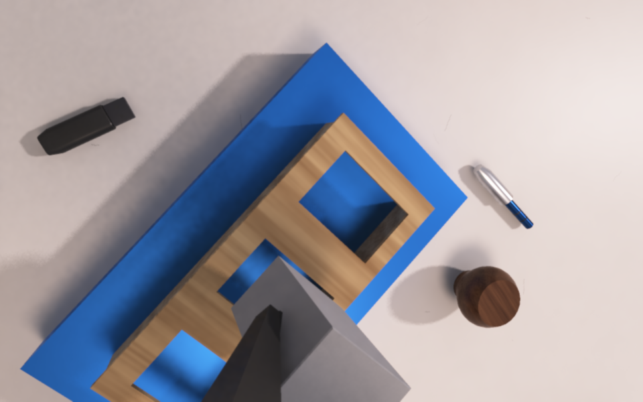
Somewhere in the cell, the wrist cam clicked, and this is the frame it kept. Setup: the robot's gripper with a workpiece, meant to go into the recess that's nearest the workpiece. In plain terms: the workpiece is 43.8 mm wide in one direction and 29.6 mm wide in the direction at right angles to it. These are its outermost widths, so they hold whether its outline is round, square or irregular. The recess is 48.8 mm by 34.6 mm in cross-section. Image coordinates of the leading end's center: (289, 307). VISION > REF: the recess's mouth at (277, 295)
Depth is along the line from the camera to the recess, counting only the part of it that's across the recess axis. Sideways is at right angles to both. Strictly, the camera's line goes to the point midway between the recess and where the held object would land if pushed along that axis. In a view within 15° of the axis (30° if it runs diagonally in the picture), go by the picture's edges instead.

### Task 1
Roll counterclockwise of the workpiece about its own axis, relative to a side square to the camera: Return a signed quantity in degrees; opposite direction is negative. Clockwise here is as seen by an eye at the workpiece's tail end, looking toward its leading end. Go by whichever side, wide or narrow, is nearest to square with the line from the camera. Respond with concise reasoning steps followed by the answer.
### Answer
Across its leading end, its midline runs from (267, 332) to (310, 283)
Square to the camera, that would run from (261, 326) to (316, 289)
So it's rolled about 17° counterclockwise
Answer: 17
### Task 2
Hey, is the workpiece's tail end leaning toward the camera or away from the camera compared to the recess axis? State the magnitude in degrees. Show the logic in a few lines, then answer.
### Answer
Leading end at (289, 307)
50 mm back along its center line: (333, 377)
If it were straight, that would be at (316, 363)
The difference has a component of 21.7 px away from the camera
At about 2.62 px/mm, that's 21.7 / 2.62 = 8.3 mm
Its tail end leans asin(8.3 / 50) = 10° that way, so its leading end points toward the camera
Answer: away, 10°
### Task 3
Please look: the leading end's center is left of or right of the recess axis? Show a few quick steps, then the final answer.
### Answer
Leading end at (289, 307), recess at (277, 295)
Gap along the axis ≈ 22.5 mm
Pushed straight in, it lands at (281, 290)
Its miss has a component of 5.1 px right
Scale that way ≈ 2.04 px/mm
Offset = 5.1 / 2.04 = 2.5 mm
Answer: right
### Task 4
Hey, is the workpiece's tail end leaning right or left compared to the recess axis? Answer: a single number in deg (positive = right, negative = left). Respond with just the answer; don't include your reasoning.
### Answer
4
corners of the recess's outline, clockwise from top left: (265, 238), (334, 298), (289, 349), (216, 292)
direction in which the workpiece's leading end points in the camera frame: [-0.37, -0.25, 0.89]
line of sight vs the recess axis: 22°
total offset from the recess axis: 2.8 mm
